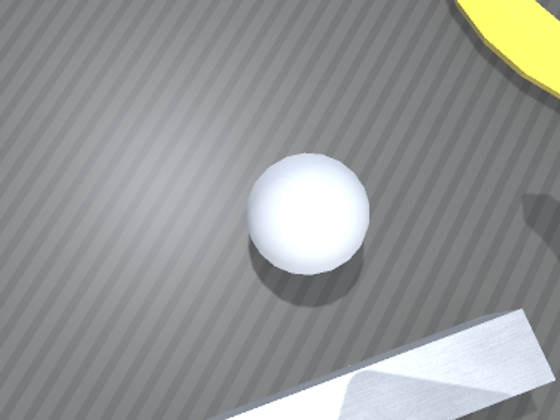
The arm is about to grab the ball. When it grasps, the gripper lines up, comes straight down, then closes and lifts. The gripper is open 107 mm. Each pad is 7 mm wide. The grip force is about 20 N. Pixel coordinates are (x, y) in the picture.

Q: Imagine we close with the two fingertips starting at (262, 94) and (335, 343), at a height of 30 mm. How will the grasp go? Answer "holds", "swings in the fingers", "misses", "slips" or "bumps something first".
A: holds
